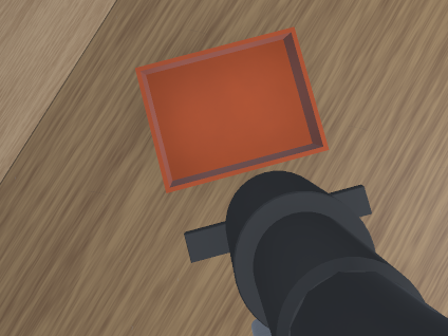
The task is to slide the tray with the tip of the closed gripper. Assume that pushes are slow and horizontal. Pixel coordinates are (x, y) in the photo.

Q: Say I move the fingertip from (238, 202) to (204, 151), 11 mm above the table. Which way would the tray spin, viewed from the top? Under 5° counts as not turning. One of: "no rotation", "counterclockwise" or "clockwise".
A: clockwise

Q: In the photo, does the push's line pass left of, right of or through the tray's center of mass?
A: Left of it

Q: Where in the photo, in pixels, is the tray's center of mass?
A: (229, 108)
